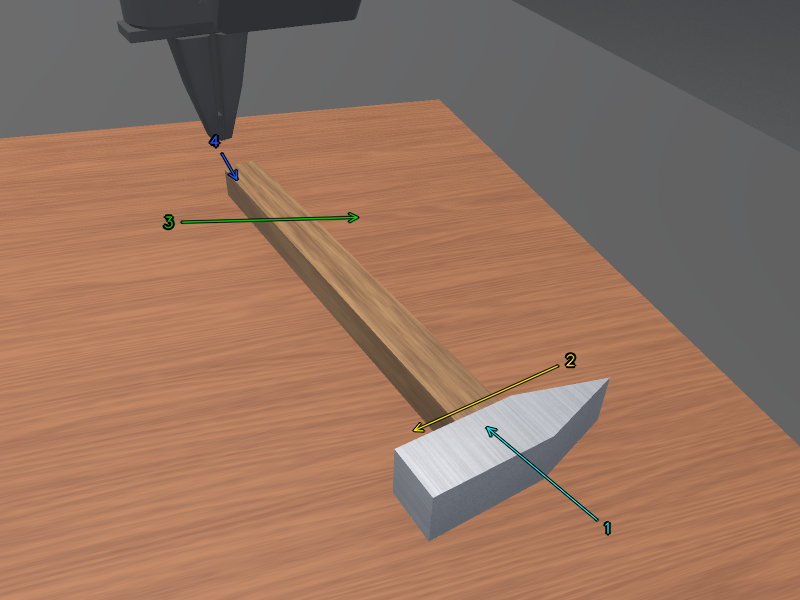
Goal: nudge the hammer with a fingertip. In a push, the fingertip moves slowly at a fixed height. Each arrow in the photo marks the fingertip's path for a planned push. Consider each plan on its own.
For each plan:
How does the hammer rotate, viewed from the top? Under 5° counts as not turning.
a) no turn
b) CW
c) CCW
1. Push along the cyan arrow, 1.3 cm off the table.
a
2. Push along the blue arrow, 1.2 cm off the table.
a
